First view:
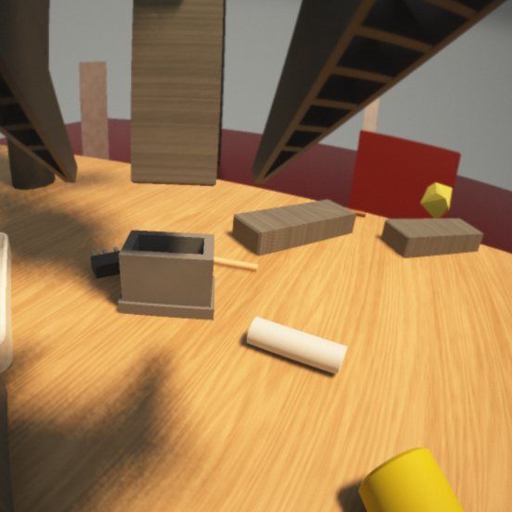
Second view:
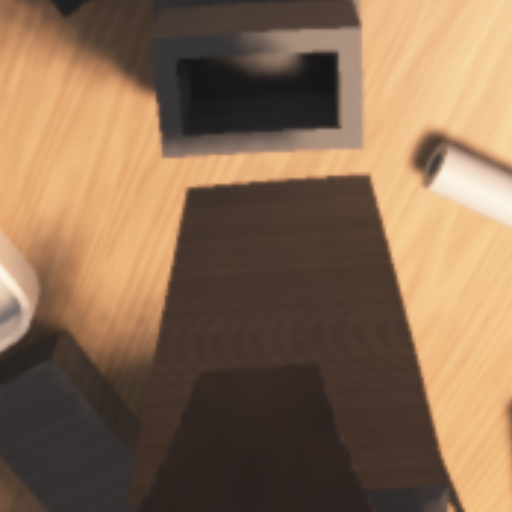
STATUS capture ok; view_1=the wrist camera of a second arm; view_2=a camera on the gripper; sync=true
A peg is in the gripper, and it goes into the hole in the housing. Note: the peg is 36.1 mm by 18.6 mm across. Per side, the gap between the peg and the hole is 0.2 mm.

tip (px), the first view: (174, 180)
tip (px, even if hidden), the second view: (281, 220)
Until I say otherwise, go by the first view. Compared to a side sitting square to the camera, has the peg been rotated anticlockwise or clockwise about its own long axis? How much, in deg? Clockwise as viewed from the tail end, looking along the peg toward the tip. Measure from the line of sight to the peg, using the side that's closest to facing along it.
clockwise, 4°
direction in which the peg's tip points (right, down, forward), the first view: [-0.03, 0.93, 0.37]
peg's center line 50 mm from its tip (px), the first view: (177, 67)
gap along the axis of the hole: 39.0 mm
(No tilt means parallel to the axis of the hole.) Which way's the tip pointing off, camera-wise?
Toward the camera.
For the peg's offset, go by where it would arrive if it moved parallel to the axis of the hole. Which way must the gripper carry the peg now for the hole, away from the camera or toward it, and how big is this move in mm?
Away from the camera, 14.7 mm.
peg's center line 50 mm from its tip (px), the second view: (285, 335)
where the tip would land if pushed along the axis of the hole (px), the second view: (279, 149)
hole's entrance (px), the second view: (259, 93)
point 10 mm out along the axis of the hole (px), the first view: (169, 226)
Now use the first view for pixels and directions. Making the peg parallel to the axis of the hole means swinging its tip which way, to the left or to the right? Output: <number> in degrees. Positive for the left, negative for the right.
-1
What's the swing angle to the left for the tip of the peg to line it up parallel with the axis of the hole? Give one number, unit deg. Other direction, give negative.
-1
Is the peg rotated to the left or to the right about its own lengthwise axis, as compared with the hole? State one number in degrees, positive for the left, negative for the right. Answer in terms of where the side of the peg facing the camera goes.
-2
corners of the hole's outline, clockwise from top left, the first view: (138, 234), (204, 237), (203, 254), (131, 250)
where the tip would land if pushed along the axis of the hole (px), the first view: (173, 257)
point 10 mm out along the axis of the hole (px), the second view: (259, 107)
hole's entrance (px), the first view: (169, 243)
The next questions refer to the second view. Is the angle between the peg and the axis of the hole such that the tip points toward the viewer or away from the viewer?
away
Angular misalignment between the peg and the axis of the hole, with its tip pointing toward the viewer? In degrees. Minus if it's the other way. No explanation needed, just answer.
-4
